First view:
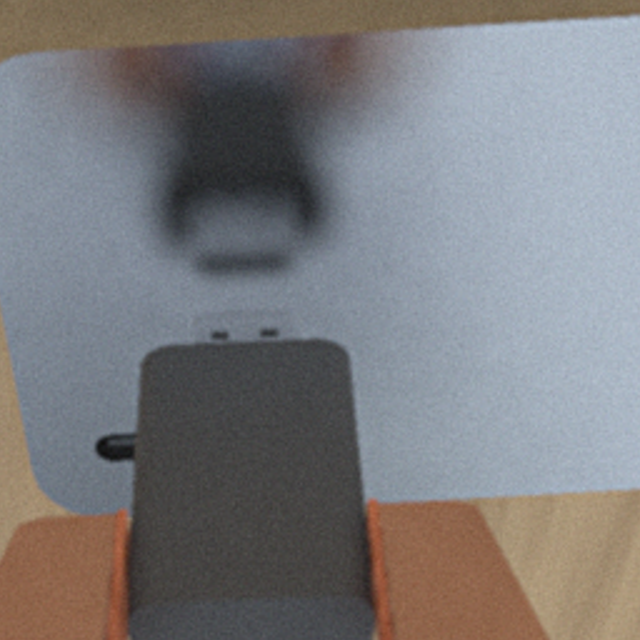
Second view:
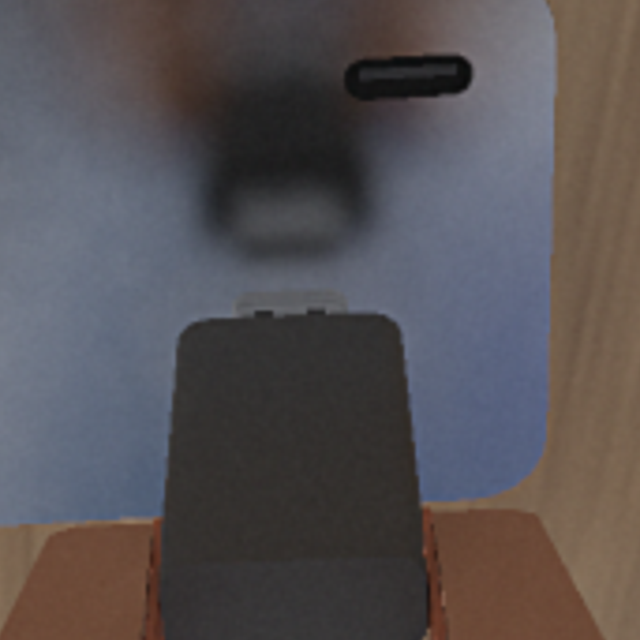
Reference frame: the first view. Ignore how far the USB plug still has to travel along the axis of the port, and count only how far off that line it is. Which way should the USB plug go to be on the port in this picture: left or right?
left
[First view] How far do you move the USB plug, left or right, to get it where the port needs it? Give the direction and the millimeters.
7.6 mm left
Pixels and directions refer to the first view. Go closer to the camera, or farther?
Farther.
